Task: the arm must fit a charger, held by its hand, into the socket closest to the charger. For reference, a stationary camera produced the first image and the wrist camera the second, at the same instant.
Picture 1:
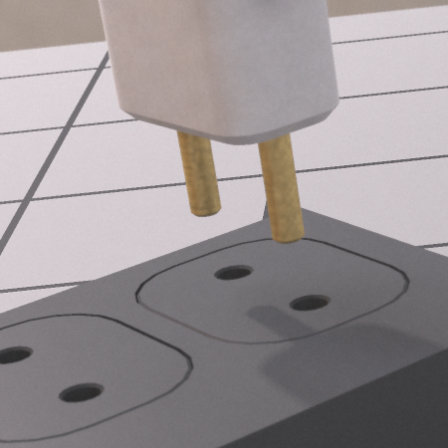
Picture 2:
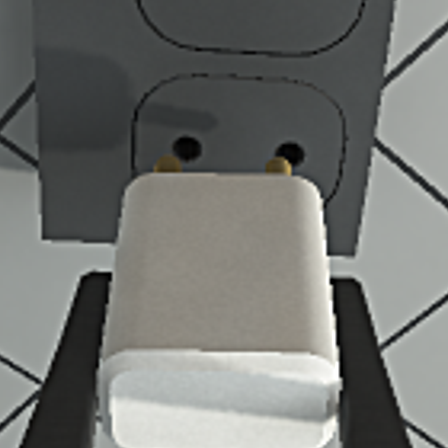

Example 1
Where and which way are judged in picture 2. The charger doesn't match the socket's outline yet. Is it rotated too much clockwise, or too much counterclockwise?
It's rotated too much counterclockwise.
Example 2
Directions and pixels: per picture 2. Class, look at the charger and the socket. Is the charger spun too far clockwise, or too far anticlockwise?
anticlockwise
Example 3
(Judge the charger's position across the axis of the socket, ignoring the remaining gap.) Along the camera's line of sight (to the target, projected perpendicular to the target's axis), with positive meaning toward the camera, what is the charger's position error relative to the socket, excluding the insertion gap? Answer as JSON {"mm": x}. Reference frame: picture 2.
{"mm": 4.2}
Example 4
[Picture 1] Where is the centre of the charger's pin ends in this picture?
(246, 225)
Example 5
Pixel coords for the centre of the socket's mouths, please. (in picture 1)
(270, 287)
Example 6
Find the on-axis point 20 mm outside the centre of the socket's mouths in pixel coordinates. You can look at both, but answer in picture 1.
(249, 152)
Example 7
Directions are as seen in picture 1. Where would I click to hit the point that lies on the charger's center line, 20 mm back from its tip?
(224, 84)
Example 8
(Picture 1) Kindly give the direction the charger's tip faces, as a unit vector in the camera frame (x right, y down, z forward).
[0.10, 0.90, 0.42]
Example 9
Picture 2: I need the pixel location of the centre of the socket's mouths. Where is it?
(238, 152)
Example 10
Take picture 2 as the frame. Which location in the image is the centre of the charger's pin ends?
(223, 165)
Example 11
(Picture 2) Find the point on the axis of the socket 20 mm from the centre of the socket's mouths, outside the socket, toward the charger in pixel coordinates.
(238, 214)
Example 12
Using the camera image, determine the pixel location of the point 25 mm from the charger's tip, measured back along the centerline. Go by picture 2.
(221, 252)
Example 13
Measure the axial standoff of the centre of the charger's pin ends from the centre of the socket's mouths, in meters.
0.0112
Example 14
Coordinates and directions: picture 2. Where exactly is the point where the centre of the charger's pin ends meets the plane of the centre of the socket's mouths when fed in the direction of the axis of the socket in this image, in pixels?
(223, 132)
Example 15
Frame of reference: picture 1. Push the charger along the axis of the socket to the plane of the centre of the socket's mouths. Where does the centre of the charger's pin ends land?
(258, 300)
